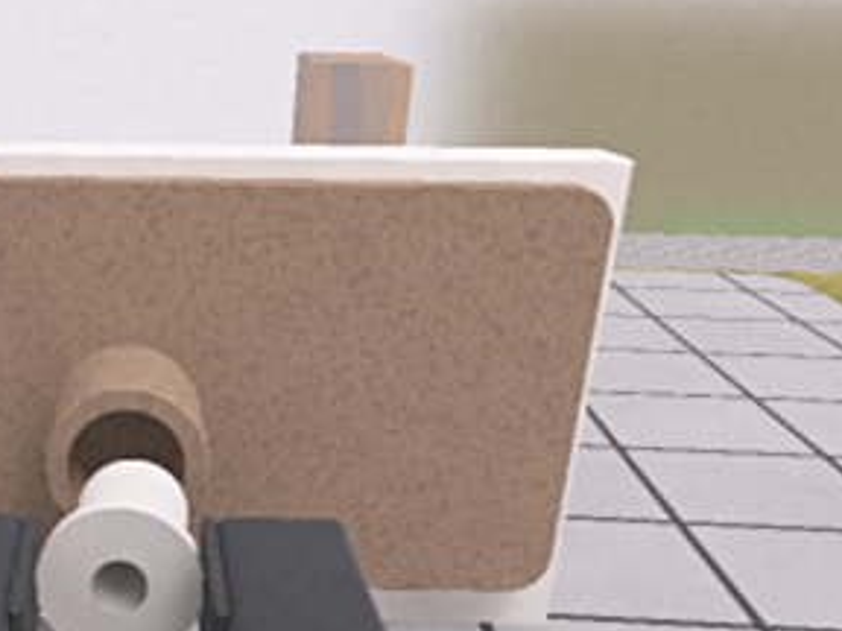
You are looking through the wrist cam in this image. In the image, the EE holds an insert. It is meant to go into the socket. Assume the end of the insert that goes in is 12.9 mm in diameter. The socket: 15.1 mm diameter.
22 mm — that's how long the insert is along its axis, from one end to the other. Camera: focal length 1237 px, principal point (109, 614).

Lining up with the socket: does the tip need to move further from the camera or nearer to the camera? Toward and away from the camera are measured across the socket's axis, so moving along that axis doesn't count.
Nearer

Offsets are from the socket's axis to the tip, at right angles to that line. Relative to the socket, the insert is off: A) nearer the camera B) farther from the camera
B
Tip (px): (132, 513)
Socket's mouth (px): (126, 467)
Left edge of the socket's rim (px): (66, 467)
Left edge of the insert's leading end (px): (78, 511)
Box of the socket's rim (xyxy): [66, 410, 185, 522]
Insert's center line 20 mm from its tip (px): (120, 580)
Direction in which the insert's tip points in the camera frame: [0.08, -0.43, 0.90]
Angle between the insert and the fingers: 4°
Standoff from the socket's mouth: 10.5 mm
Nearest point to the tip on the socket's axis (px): (125, 497)
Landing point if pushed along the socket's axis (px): (132, 481)
